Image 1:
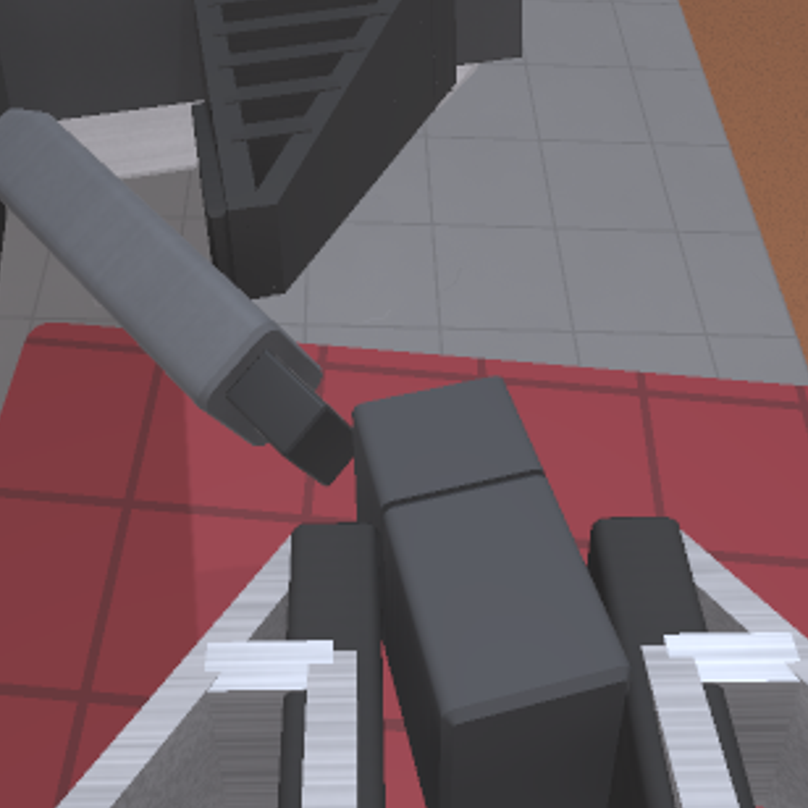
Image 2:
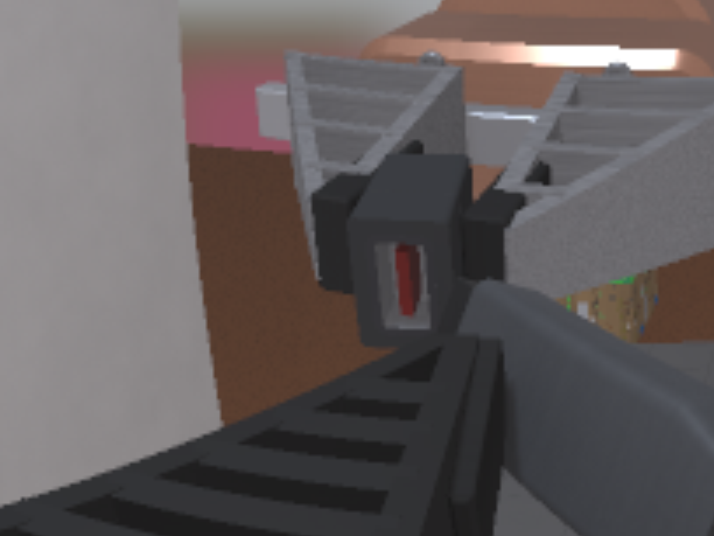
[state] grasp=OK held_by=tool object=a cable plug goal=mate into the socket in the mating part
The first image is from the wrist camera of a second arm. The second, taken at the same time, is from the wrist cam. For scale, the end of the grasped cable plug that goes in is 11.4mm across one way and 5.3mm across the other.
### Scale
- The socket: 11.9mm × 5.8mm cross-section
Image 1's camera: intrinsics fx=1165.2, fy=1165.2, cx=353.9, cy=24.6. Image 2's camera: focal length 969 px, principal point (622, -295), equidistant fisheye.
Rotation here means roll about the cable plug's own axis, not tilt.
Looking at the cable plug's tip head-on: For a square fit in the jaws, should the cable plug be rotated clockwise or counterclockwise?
Clockwise

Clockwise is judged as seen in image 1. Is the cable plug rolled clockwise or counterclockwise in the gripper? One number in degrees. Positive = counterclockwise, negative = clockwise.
24
